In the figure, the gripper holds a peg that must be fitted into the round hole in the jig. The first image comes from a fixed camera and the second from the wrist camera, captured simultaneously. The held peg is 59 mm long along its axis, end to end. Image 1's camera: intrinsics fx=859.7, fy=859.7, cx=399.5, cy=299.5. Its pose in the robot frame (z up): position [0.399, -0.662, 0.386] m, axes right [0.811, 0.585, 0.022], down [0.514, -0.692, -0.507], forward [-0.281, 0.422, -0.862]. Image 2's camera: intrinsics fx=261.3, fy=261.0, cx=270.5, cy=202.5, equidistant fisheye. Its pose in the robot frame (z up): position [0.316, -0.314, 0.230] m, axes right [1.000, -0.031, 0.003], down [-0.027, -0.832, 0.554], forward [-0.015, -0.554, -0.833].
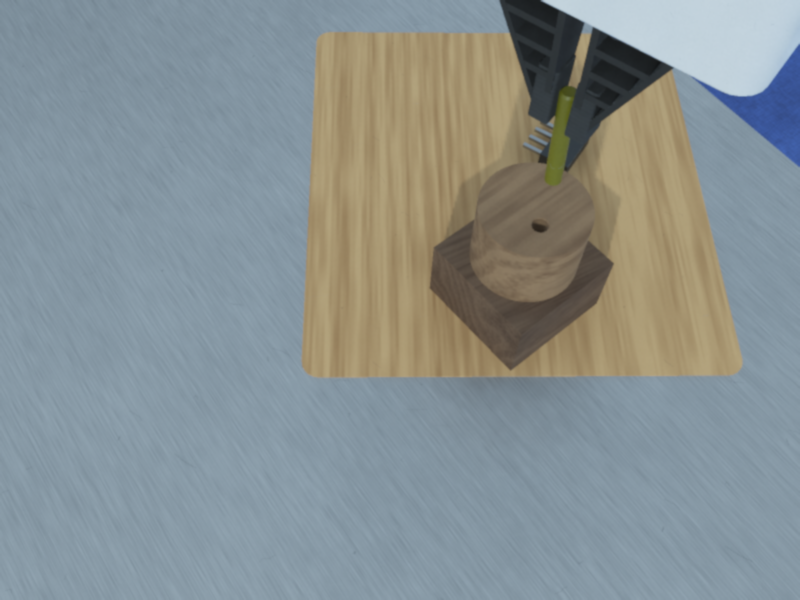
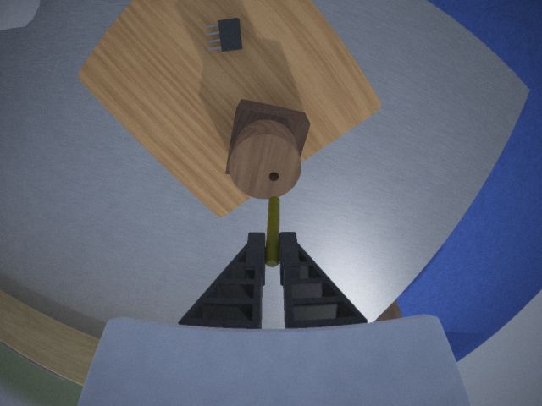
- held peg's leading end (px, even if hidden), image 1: [552, 180]
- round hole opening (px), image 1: [540, 225]
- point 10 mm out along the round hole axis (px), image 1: [543, 213]
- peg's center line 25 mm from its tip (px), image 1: [559, 145]
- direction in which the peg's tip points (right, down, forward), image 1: [0.04, 0.48, 0.87]
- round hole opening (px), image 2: [273, 176]
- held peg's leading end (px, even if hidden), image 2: [274, 199]
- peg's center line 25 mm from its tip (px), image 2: [273, 223]
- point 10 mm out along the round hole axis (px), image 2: [273, 182]
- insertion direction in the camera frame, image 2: [0.00, -0.55, 0.83]
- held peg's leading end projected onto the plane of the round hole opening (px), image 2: [273, 176]
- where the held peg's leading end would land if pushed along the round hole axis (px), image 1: [540, 224]
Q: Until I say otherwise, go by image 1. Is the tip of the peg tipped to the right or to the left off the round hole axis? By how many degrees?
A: right, 3 deg
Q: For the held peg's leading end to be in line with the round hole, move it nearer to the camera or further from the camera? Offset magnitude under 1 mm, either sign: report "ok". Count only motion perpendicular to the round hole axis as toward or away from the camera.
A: ok
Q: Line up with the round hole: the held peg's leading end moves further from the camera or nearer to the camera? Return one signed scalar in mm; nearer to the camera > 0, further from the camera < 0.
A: 0
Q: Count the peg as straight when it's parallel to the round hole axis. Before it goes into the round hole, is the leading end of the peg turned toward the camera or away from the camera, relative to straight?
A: away
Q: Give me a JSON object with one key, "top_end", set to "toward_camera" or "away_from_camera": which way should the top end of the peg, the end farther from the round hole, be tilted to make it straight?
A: {"top_end": "away_from_camera"}
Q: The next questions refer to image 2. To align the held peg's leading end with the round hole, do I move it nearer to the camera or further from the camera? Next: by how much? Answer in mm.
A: 0 mm
